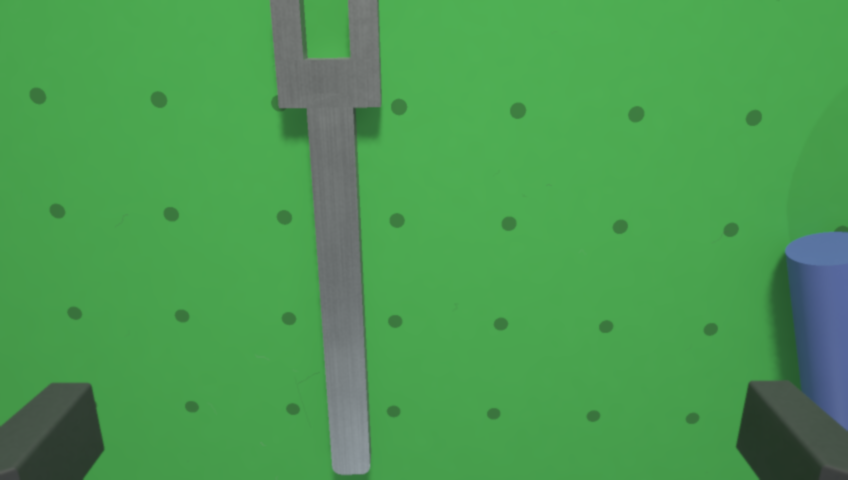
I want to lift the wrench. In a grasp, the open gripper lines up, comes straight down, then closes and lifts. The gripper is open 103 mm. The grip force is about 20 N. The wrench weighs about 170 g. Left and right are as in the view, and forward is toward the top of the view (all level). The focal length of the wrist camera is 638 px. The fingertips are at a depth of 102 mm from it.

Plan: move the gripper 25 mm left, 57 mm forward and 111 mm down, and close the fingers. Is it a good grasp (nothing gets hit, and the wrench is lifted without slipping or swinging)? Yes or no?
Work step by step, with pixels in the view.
Open fingertips: (157, 24) and (509, 24)
Their height above the table: 5 mm
Way in: clear.
The fingers overlap it by 3 mm from their tips.
Width at the pads: 29 mm
Once gripped, the pads press on it head-on.
Weight: about 170 g
Center of mass: (339, 239), 67 mm horizontally from the middle of where it's gripped
The pads can hold that.
Answer: Yes
